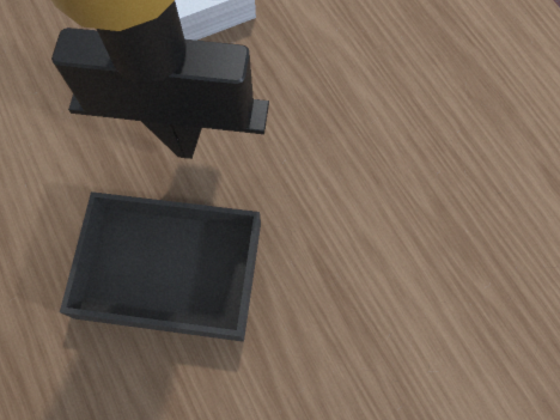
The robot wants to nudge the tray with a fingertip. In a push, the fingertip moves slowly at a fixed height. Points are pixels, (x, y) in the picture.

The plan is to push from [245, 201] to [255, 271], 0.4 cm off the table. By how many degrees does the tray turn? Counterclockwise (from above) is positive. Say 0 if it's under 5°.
-27
